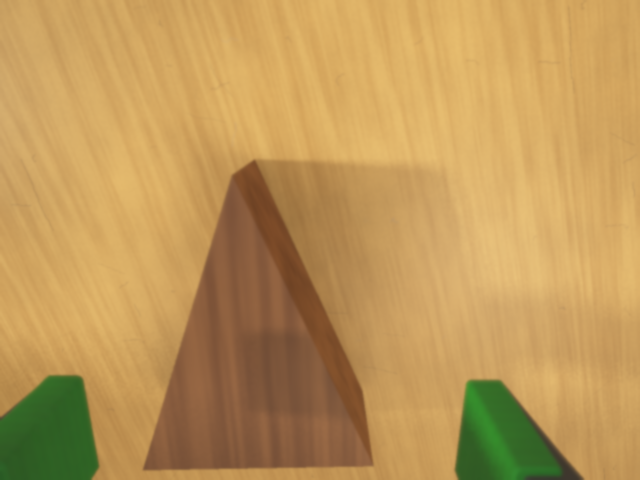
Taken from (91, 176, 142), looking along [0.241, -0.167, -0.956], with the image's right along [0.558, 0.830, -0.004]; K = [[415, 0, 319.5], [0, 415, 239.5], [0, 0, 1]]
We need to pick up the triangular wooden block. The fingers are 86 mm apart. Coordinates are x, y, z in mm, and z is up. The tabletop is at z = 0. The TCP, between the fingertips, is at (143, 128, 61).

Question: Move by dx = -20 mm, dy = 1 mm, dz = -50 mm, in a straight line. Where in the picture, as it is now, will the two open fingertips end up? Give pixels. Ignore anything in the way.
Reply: (132, 276) and (387, 278)

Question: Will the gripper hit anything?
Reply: No
